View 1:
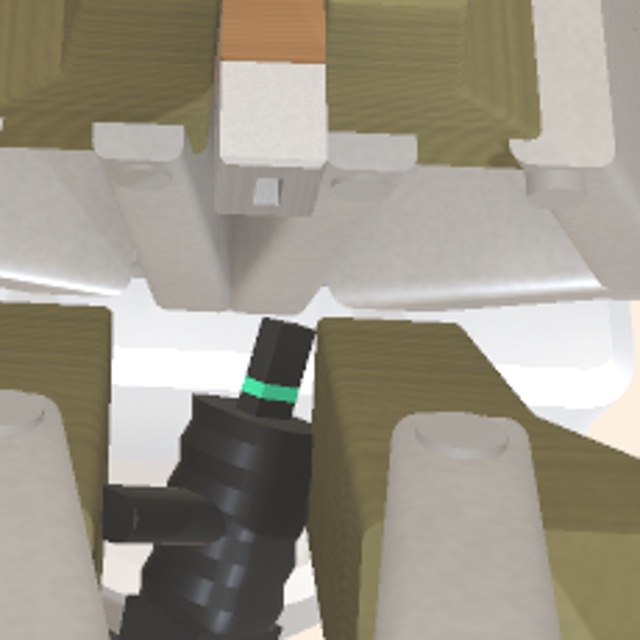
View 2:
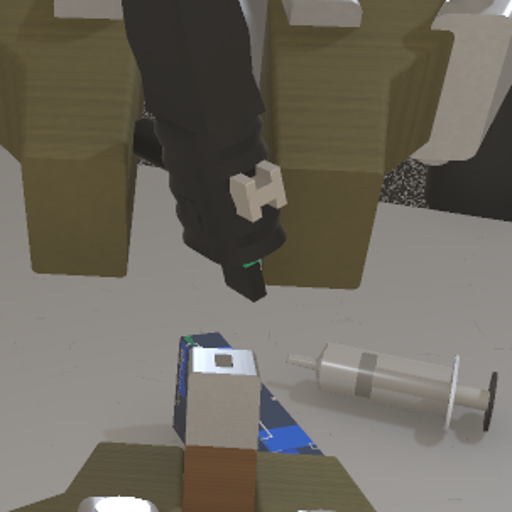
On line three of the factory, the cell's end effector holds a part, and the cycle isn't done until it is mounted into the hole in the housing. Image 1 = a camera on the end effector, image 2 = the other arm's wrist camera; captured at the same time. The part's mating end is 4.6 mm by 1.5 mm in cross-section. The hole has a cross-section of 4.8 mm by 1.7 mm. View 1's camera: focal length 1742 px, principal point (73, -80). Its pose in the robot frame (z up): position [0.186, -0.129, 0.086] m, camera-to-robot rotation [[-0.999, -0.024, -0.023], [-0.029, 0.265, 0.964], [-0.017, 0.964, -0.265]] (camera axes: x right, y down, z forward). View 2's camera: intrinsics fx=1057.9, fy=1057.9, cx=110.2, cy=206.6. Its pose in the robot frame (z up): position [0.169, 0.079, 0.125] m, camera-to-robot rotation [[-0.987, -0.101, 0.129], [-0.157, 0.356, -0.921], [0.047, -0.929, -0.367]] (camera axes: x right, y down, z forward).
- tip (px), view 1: (290, 323)
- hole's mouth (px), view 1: (268, 191)
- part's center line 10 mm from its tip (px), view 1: (246, 474)
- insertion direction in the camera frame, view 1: [0.06, -0.87, 0.49]
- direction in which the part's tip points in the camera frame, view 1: [0.30, -0.95, 0.12]
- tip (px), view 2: (246, 290)
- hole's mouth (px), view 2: (223, 360)
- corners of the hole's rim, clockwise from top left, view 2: (214, 353), (231, 354), (233, 367), (215, 366)
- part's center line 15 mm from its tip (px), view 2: (213, 151)
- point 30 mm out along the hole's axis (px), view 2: (239, 53)
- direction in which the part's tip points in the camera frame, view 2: [0.25, 0.86, 0.45]
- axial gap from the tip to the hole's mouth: 7.8 mm
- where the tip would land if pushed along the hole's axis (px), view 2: (242, 370)
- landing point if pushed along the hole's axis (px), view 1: (289, 210)
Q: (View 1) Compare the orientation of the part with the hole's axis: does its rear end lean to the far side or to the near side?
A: far side
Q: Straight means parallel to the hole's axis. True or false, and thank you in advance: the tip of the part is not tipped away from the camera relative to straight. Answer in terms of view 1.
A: True
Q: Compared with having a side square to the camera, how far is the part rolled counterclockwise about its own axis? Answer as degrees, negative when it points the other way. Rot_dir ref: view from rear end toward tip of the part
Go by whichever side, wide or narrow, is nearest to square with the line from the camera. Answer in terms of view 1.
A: 29
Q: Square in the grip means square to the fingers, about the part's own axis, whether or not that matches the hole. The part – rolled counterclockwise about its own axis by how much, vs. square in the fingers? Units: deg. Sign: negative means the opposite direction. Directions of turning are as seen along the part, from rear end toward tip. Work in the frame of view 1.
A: 35
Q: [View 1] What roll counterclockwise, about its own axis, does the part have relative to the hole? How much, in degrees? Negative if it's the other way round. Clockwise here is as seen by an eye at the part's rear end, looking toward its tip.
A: 32
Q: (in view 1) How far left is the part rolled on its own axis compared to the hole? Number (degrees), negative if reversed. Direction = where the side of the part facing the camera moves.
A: 32
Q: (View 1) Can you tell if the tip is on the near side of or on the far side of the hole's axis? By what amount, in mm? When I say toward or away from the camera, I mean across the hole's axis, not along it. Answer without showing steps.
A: far side, 3.3 mm
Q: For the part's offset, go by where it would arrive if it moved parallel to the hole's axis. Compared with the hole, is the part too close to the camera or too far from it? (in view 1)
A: Too far
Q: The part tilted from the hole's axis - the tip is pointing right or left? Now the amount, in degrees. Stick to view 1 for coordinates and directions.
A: right, 16°
